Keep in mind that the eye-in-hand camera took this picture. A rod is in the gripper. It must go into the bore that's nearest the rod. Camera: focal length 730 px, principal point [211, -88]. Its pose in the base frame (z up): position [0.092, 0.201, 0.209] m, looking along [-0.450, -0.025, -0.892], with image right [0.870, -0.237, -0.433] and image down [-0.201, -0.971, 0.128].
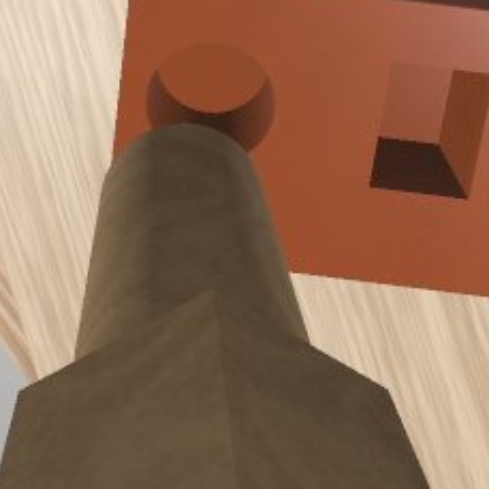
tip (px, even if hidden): [181, 197]
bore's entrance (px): [210, 104]
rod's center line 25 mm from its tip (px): [186, 270]
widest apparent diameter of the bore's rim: 130 px
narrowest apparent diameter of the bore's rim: 120 px
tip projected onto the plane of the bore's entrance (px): [190, 111]
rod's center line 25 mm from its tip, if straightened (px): [171, 286]
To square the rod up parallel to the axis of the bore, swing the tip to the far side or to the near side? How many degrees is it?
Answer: 7° to the near side
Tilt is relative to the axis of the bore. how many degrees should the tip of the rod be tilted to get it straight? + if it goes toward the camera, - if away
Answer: +7°
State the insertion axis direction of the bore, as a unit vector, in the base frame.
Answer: [-0.38, 0.16, -0.91]
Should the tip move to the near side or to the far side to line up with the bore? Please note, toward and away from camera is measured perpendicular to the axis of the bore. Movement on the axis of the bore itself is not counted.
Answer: near side
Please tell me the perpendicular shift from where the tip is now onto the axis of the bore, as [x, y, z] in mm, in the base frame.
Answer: [4.7, 0.7, -1.9]
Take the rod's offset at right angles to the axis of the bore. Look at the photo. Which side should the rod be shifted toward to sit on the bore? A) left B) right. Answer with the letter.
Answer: B
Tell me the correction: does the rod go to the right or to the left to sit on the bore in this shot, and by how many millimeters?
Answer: To the right, 4.6 millimeters
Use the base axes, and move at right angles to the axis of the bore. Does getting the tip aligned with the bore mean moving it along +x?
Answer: yes
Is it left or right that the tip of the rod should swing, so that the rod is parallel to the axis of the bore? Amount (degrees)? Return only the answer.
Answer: 5° right
